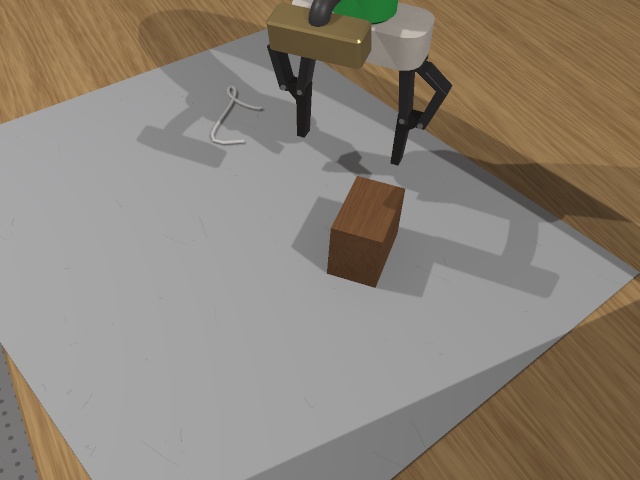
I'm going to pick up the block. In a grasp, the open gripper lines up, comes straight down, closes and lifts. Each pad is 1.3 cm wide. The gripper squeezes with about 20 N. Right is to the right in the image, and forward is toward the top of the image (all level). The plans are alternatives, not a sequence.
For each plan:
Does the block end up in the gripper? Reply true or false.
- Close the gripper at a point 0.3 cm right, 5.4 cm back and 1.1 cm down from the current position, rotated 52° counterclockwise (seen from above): false
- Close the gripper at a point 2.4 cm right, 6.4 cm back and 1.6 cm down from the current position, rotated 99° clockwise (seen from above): false
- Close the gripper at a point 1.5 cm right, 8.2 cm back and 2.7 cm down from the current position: true
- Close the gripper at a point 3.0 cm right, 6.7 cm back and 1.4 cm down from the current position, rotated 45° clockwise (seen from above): false
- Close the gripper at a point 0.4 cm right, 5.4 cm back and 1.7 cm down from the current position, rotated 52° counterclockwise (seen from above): false
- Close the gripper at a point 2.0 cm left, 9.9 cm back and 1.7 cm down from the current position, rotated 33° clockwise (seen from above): false
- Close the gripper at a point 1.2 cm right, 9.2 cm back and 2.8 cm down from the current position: true
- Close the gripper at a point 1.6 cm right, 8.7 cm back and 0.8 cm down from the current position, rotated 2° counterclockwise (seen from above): true
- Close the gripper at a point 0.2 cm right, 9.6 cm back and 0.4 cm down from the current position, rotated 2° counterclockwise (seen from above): true
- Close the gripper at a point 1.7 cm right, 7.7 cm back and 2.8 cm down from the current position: true
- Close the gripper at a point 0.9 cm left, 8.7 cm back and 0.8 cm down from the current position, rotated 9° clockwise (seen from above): false
